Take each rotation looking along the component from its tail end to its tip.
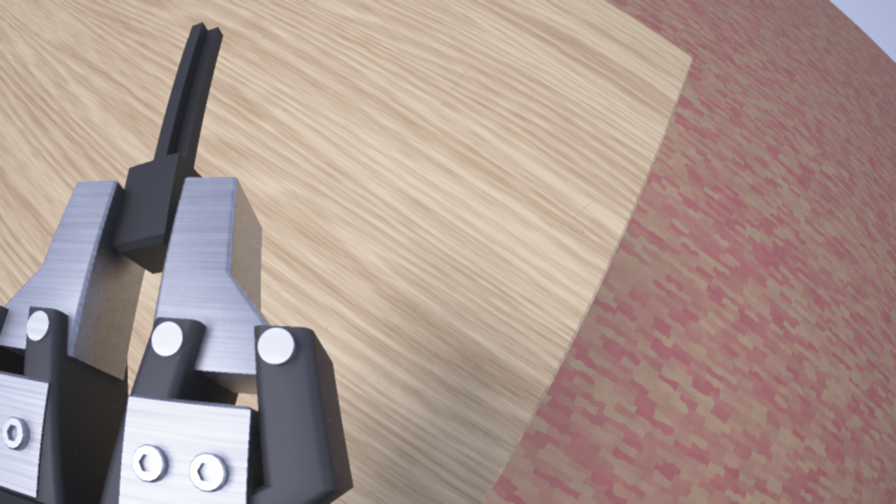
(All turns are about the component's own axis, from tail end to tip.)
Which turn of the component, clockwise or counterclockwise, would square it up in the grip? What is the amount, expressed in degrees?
clockwise, 12°
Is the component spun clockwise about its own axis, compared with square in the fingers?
no
